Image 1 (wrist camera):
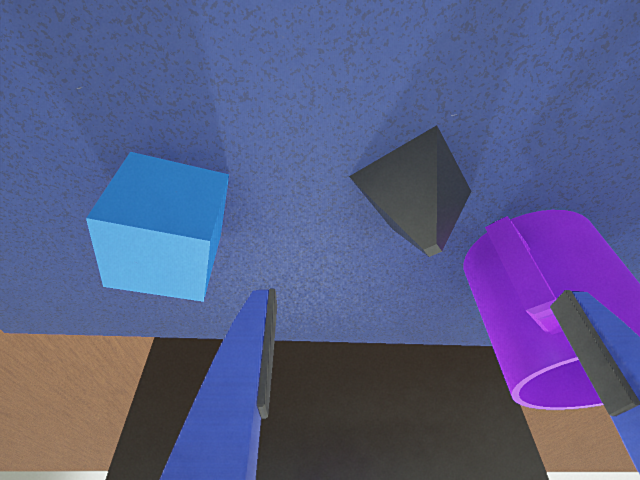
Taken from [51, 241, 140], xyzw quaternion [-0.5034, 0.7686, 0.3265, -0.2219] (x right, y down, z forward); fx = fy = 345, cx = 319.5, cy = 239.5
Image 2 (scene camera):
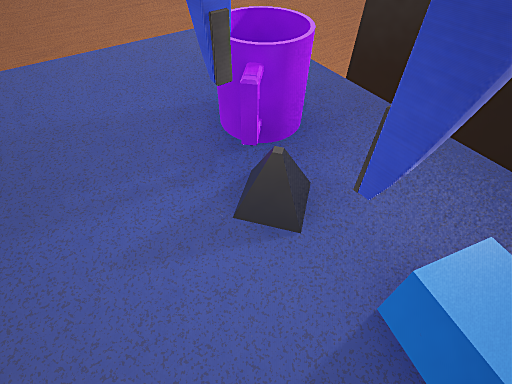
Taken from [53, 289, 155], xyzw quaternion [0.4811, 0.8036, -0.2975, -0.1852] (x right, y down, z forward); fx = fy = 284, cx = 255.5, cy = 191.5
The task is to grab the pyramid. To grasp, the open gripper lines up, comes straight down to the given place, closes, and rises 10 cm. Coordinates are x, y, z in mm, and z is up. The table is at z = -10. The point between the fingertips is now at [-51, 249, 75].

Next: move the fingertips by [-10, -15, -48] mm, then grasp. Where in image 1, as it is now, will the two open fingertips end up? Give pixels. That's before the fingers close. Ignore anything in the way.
[325, 206] and [539, 208]

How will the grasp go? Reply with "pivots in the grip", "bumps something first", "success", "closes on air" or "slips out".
slips out

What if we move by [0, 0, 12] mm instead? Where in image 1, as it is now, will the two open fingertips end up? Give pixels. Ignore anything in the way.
[274, 329] and [574, 330]
